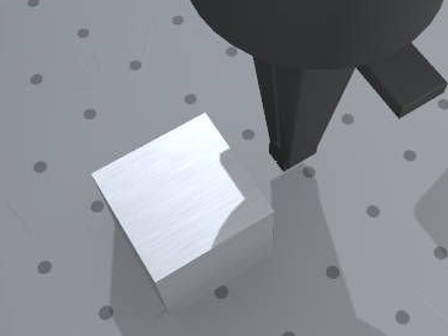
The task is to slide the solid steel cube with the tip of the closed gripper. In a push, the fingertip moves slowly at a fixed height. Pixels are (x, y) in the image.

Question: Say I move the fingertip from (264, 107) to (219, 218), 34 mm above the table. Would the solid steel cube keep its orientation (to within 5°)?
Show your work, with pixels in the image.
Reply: In the image, it goes mostly down.
The center of mass is at (187, 217). Projected to the push's height, it's at (185, 209).
The push's line passes right of the center of mass.
Pushing down, right of the center of mass, turns it clockwise.
Answer: No.
